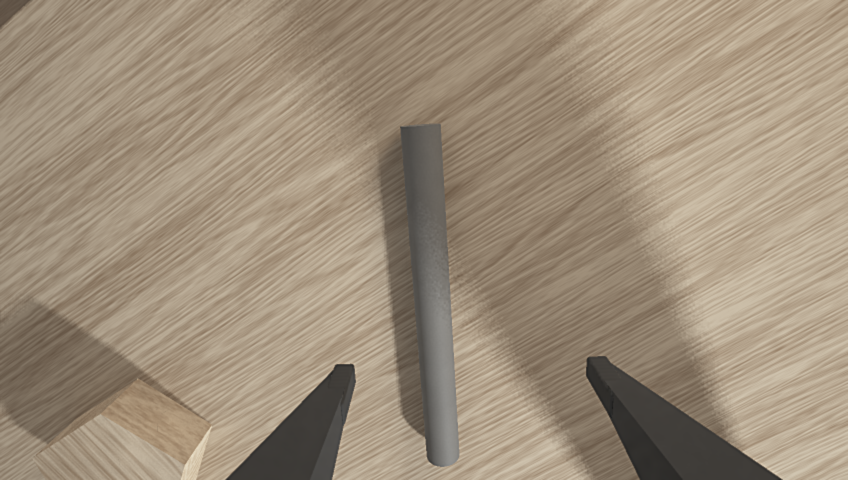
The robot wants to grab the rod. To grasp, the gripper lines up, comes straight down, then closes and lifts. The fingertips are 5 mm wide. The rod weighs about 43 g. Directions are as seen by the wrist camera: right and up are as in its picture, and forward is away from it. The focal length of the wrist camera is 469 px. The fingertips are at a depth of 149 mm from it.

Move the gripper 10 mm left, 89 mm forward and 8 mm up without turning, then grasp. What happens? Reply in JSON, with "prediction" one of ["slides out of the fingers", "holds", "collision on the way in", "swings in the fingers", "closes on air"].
{"prediction": "holds"}

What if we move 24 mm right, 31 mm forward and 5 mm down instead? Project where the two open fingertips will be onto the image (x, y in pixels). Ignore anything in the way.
(430, 362) and (621, 356)

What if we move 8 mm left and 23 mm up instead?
(330, 301) and (560, 294)

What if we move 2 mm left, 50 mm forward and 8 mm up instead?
(368, 320) and (541, 315)

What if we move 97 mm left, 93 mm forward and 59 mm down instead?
(194, 435) and (334, 431)
